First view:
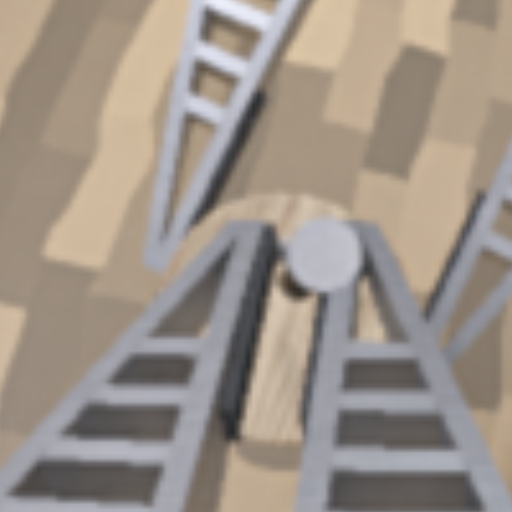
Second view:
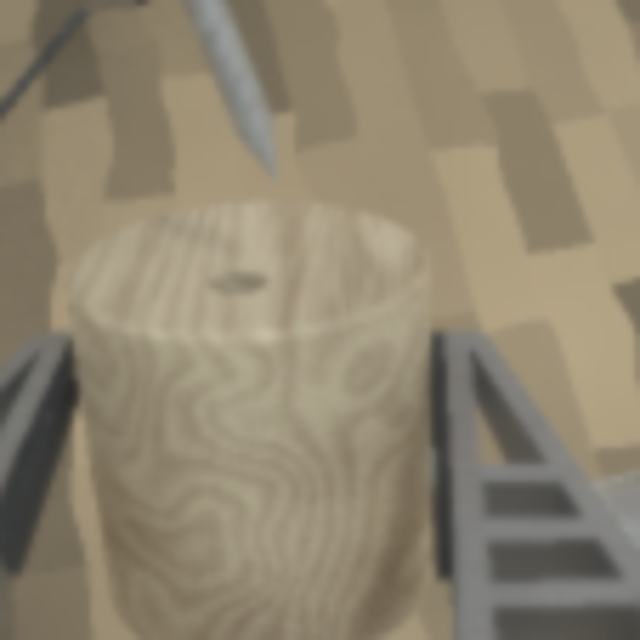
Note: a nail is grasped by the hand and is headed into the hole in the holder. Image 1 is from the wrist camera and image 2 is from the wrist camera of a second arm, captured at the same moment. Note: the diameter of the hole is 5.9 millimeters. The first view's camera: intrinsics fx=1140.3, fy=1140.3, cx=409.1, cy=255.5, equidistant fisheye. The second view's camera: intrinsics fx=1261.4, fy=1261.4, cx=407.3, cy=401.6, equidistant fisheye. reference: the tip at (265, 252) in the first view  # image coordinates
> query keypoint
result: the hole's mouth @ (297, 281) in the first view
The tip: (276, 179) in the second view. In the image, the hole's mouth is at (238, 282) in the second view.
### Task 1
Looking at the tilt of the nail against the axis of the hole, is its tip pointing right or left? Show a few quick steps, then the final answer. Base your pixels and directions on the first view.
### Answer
Tip at (265, 252)
30 mm back along its center line: (313, 254)
If it were straight, that would be at (224, 253)
The difference has a component of 87.5 px right
At about 8.91 px/mm, that's 87.5 / 8.91 = 9.8 mm
Its rear end leans asin(9.8 / 30) = 19° that way, so its tip points left
So: Left
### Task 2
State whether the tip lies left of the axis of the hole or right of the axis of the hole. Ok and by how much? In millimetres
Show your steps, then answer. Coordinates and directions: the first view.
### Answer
Tip at (265, 252), hole at (297, 281)
Gap along the axis ≈ 11.4 mm
Pushed straight in, it lands at (277, 252)
Its miss has a component of 20.0 px left
Scale that way ≈ 6.76 px/mm
Offset = 20.0 / 6.76 = 3.0 mm
So: 3.0 mm left
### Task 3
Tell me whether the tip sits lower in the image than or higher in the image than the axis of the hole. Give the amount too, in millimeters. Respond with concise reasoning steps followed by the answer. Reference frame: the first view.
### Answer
Tip at (265, 252), hole at (297, 281)
Gap along the axis ≈ 11.4 mm
Pushed straight in, it lands at (277, 252)
Its miss has a component of 29.4 px up in the image
Scale that way ≈ 6.83 px/mm
Offset = 29.4 / 6.83 = 4.3 mm
So: 4.3 mm higher
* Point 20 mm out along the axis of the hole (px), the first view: (277, 286)
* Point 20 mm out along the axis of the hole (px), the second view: (226, 83)
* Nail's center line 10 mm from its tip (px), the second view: (237, 83)
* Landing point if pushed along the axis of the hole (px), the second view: (281, 292)
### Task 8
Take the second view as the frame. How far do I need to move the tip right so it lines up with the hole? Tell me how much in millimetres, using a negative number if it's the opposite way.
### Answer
-4.1
